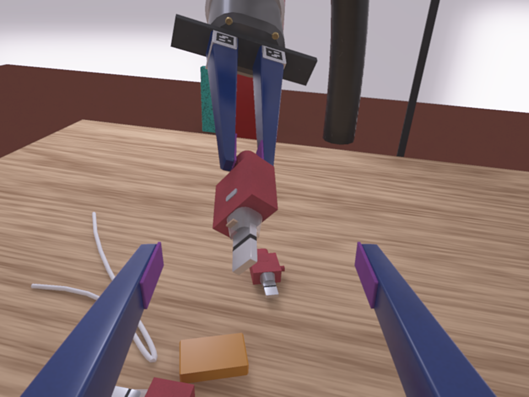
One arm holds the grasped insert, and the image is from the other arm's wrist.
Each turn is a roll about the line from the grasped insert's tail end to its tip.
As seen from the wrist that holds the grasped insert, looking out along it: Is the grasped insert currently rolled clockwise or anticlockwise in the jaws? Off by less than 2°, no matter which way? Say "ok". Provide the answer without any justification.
anticlockwise
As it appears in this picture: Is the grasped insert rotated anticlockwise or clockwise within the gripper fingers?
clockwise
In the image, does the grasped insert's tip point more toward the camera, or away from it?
toward
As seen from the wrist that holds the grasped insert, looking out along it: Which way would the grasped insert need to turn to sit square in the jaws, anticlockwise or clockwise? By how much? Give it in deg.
clockwise, 23°
